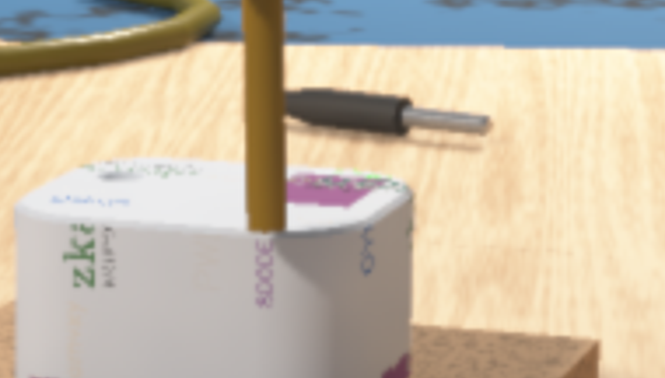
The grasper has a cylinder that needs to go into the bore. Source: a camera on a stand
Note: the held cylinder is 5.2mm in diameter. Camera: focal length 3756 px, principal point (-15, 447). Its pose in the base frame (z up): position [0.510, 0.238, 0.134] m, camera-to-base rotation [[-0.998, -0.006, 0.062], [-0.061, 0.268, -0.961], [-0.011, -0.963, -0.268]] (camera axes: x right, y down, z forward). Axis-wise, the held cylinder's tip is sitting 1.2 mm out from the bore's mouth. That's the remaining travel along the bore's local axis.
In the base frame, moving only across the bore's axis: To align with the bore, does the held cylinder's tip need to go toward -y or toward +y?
-y
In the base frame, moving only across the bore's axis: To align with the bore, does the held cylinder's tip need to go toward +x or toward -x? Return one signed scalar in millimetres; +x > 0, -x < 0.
19.2
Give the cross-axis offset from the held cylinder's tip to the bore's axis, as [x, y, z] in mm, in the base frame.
[19.2, -38.6, 0.0]
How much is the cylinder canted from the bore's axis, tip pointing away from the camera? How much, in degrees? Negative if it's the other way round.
2.5
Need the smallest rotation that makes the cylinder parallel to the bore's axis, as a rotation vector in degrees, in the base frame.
[3, -2, 0]
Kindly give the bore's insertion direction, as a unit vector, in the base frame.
[0.00, 0.00, -1.00]
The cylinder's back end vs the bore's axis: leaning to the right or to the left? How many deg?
1.5° left
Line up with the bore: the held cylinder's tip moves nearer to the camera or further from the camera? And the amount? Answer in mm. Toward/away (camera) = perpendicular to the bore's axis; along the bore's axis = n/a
Unclear from this view: probably between 34.0 mm further and 44.0 mm further. A closer look or another angle would help.
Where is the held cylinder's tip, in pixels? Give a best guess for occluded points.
(266, 228)
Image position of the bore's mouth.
(120, 176)
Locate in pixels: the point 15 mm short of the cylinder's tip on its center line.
(264, 110)
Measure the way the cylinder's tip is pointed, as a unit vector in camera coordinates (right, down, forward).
[0.04, 0.95, 0.31]
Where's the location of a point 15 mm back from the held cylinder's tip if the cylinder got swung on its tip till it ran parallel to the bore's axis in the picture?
(268, 109)
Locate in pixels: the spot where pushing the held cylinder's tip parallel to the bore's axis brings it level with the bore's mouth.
(266, 237)
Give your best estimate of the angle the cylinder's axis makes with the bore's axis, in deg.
2.9
